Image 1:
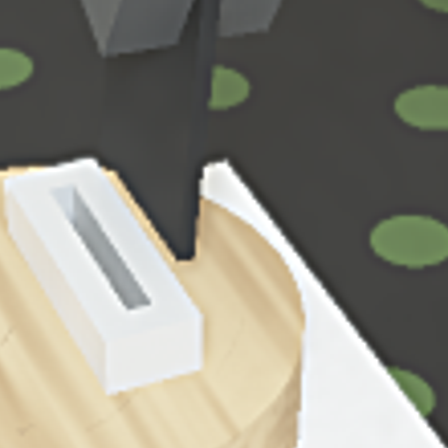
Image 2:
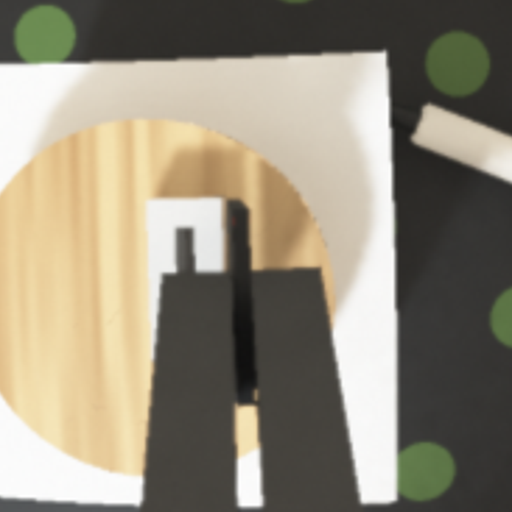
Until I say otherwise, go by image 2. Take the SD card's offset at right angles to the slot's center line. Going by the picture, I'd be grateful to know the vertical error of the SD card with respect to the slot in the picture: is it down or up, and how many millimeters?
Up, 4.7 mm

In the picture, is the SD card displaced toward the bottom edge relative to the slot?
No

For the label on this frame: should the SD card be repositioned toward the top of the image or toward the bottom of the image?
Bottom

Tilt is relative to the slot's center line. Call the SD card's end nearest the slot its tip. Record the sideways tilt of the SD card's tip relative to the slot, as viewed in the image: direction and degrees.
Left, 6°

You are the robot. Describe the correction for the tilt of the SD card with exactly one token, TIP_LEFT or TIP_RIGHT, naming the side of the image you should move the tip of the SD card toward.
TIP_RIGHT

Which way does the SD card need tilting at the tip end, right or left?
Right

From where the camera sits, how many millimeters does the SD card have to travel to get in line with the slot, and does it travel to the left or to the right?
7.4 mm, to the left

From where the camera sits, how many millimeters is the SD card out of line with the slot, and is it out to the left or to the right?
7.4 mm, to the right

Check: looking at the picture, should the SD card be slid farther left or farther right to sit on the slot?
Farther left
